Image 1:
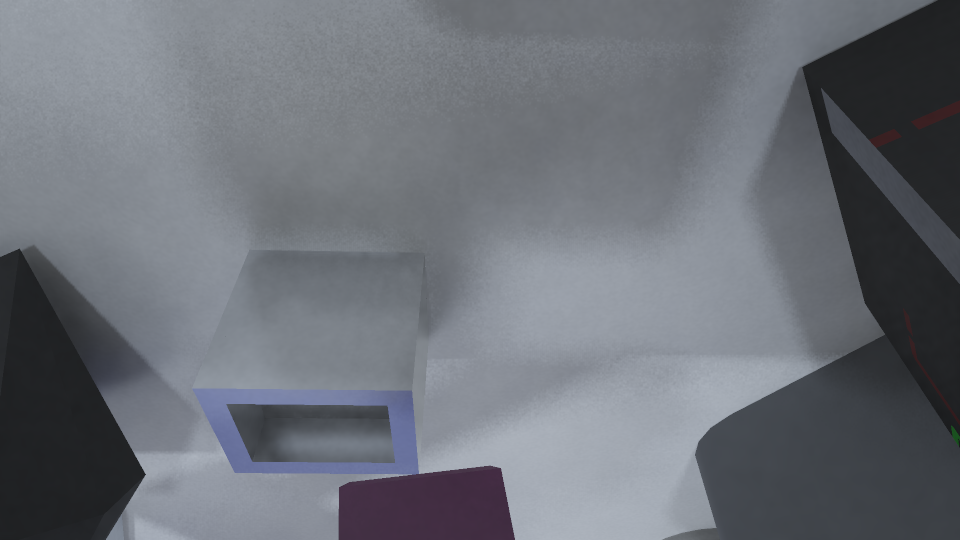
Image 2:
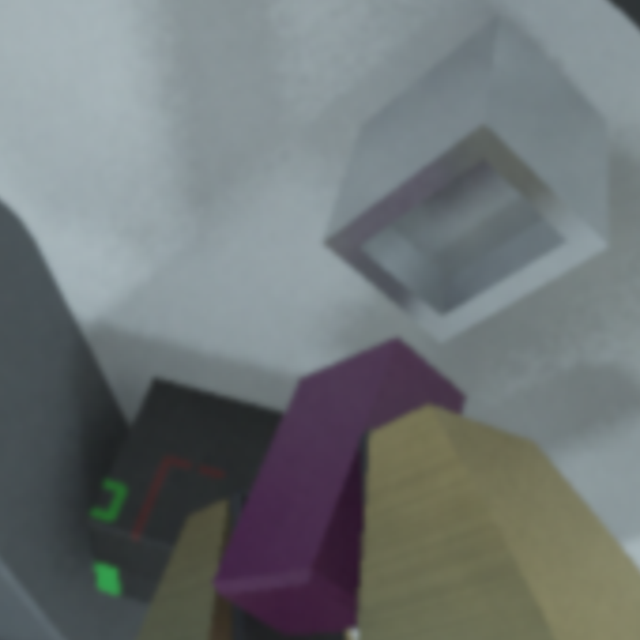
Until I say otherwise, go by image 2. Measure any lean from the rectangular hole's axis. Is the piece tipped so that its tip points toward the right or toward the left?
Its tip points toward the right.
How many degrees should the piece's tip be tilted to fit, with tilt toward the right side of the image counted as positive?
-5°
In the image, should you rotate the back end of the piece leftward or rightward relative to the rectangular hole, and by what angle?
Rightward, 5°
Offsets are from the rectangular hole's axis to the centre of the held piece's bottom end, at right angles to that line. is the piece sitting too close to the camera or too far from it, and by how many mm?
too far from the camera, 13.6 mm
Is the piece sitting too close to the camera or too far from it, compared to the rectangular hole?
Too far
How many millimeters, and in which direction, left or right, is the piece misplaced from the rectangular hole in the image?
5.2 mm, left
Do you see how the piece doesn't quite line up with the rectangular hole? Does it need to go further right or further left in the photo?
It needs to go further right.
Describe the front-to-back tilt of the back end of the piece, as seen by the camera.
Leaning away from the camera
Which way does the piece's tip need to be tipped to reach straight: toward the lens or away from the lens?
Away from the lens, by 7°.
